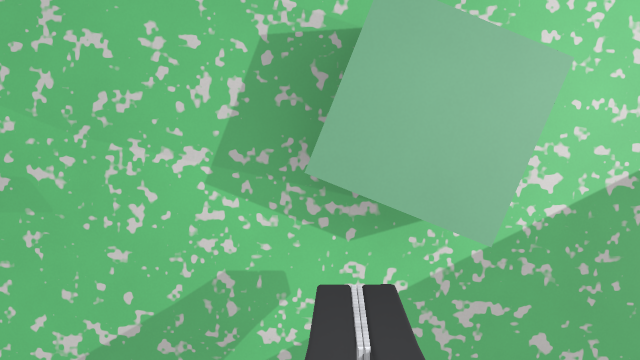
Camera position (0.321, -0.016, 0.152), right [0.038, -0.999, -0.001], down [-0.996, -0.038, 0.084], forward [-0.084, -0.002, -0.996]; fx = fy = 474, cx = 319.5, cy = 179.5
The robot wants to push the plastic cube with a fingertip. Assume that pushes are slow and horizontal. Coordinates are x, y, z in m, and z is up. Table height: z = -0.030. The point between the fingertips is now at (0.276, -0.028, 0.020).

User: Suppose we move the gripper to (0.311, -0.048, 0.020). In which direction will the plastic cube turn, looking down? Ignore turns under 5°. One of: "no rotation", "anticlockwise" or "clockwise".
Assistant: anticlockwise
